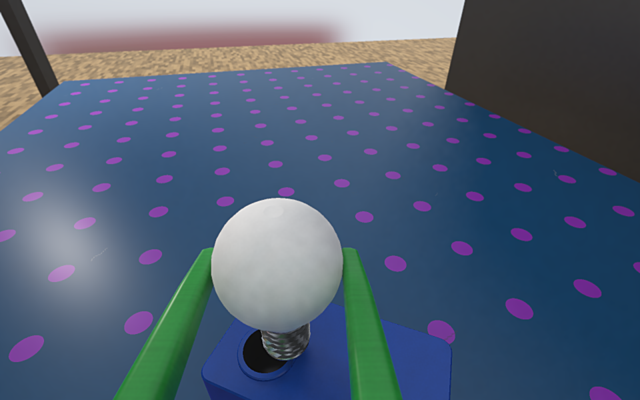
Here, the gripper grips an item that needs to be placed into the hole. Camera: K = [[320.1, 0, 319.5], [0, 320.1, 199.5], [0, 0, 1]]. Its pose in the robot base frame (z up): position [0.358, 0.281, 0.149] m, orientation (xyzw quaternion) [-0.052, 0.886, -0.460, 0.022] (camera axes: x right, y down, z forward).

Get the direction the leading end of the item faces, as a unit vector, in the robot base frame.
[-0.01, 0.00, -1.00]

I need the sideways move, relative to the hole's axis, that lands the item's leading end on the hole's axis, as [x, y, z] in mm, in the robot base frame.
[6.8, 2.0, 0.0]

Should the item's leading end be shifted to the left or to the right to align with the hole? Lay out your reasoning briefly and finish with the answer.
Leading end at [286, 338], hole at [267, 348]
Gap along the axis ≈ 4.1 mm
Pushed straight in, it lands at [287, 345]
Its miss has a component of 20.0 px to the right
Scale that way ≈ 2.82 px/mm
Offset = 20.0 / 2.82 = 7.1 mm
So: Left

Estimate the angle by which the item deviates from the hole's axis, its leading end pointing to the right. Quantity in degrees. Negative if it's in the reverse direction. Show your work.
Leading end at [286, 338]
50 mm back along its center line: [275, 231]
If it were straight, that would be at [277, 232]
The difference has a component of 1.6 px to the left
At about 3.8 px/mm, that's 1.6 / 3.8 = 0.4 mm
Its top leans asin(0.4 / 50) = 0° that way
So: 0

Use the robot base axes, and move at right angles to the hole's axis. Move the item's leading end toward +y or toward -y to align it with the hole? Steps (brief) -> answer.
Move to the right ≈ -7.1 mm, along [-0.95, -0.33, 0.00]
Move away from the viewer ≈ 0.3 mm, along [0.33, -0.95, 0.00]
y: -7.1 × -0.33 + 0.3 × -0.95 = 2.1 mm
So: +y

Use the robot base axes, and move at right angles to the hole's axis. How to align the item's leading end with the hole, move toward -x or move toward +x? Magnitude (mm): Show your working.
Move to the right ≈ -7.1 mm, along [-0.95, -0.33, 0.00]
Move away from the viewer ≈ 0.3 mm, along [0.33, -0.95, 0.00]
x: -7.1 × -0.95 + 0.3 × 0.33 = 6.8 mm
So: +x, 6.8 mm
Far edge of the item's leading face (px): [284, 320]
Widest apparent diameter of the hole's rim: 51 px
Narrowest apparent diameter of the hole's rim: 44 px
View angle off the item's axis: 32°
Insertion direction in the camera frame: [-0.01, 0.82, 0.58]
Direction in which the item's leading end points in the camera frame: [0.00, 0.82, 0.57]
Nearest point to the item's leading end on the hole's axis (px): [266, 342]
